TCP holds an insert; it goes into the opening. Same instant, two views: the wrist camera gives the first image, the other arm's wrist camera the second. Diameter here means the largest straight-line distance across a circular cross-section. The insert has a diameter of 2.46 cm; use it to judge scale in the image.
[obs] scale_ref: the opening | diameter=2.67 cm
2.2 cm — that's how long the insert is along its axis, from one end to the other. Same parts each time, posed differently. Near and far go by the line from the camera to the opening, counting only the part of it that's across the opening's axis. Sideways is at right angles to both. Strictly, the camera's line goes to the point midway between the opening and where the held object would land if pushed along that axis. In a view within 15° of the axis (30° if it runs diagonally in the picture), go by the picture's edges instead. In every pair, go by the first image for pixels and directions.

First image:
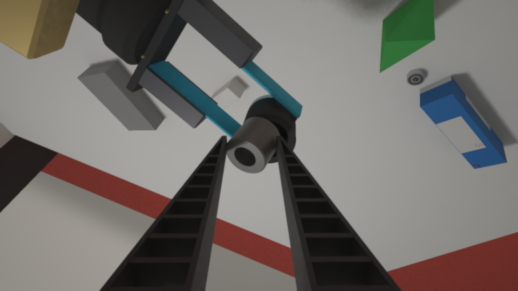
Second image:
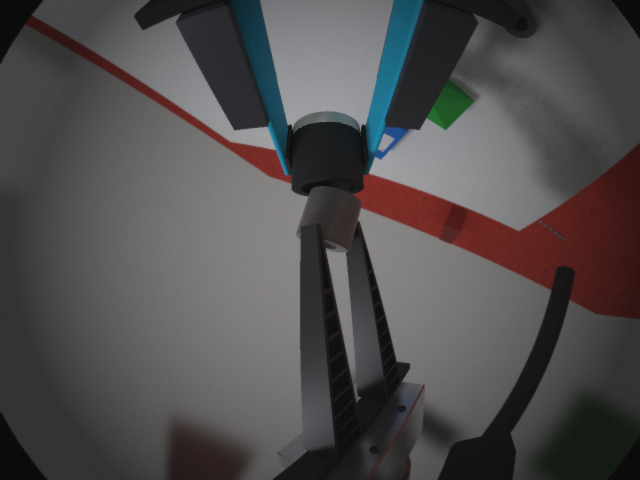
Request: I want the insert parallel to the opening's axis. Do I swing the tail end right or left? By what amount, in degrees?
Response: 16° right
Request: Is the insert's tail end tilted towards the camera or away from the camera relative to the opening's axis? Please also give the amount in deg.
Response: 11° away
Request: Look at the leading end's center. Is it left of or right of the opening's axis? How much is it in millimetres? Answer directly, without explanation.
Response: 4 mm left
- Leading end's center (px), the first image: (261, 134)
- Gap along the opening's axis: 7 mm

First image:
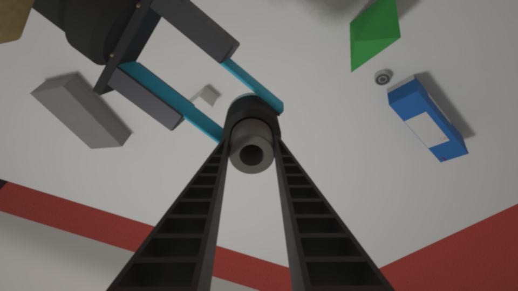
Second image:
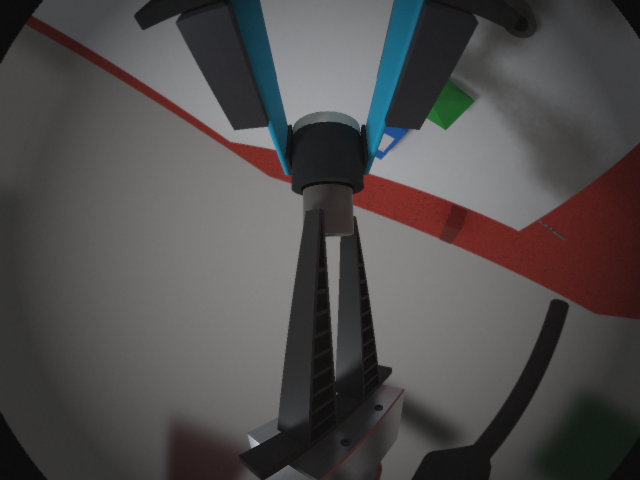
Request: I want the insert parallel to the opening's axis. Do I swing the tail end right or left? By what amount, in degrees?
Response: 0°
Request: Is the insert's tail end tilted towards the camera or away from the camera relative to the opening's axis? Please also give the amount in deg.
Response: 0°
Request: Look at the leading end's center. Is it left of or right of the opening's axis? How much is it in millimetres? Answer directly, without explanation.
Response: 0 mm
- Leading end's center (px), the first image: (251, 137)
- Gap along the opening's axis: 1 mm

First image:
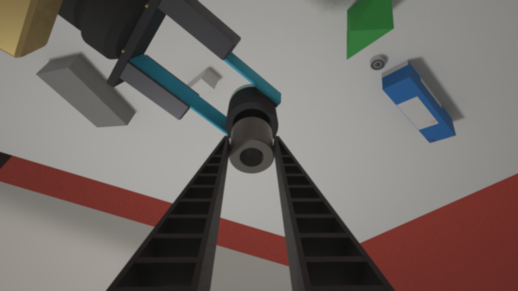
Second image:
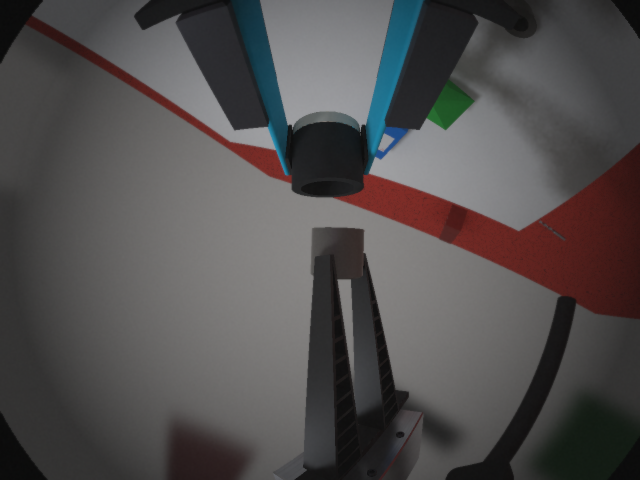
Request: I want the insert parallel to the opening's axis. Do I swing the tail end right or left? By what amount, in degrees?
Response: 0°
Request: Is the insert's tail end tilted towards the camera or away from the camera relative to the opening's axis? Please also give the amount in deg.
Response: 4° away
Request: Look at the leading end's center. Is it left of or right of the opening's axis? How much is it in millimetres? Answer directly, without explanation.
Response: 0 mm
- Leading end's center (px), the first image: (251, 134)
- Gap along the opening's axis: 21 mm

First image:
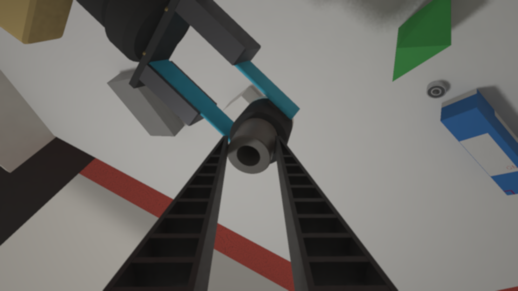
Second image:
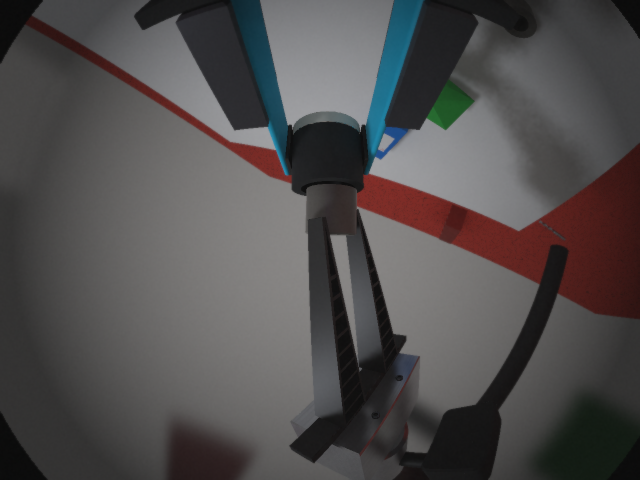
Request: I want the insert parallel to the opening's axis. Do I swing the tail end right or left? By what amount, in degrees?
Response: 2° left
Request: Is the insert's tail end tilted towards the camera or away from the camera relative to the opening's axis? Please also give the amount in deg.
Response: 3° away
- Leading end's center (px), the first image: (257, 136)
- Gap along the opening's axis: 1 mm

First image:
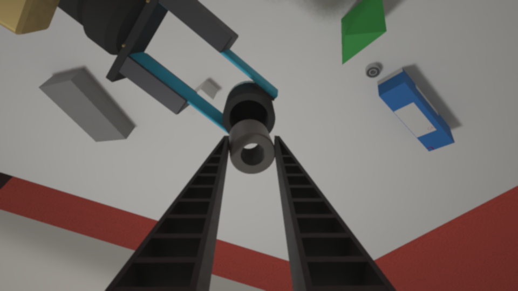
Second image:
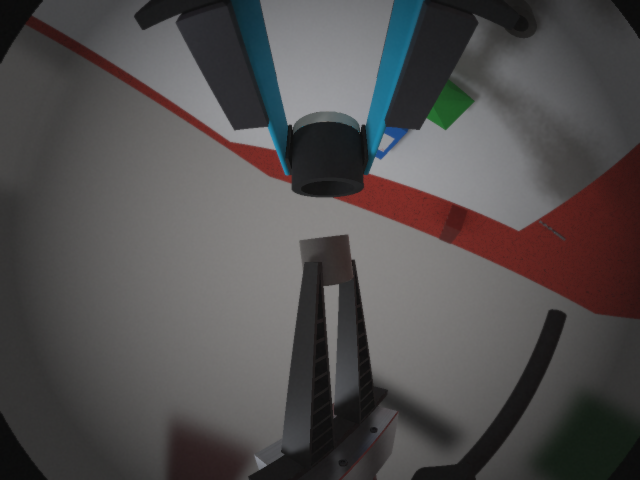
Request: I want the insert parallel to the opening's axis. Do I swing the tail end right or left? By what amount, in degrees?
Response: 6° left
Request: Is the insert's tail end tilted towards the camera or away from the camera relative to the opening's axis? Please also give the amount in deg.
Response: 3° towards
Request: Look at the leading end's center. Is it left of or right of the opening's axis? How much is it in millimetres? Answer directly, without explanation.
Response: 0 mm
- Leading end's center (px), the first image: (248, 138)
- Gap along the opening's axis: 24 mm
